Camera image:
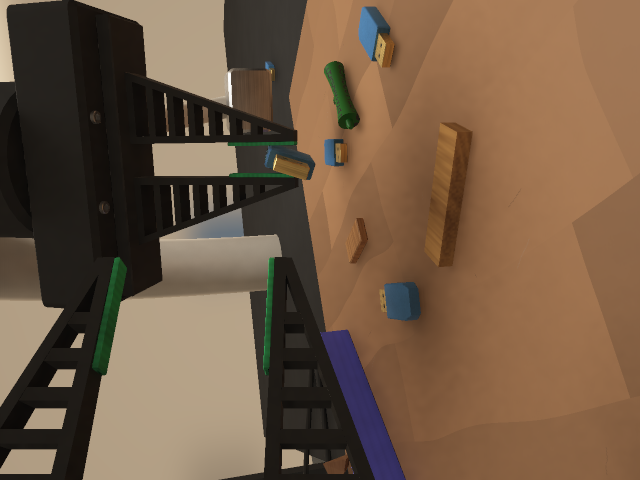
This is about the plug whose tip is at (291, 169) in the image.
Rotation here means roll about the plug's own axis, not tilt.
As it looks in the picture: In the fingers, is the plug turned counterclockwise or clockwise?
clockwise
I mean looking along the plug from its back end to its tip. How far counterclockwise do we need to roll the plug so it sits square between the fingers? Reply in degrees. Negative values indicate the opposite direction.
-19
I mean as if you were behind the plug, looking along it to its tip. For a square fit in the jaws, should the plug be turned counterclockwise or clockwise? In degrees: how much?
clockwise, 19°
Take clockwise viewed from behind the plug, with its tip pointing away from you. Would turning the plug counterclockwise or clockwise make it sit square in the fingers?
clockwise
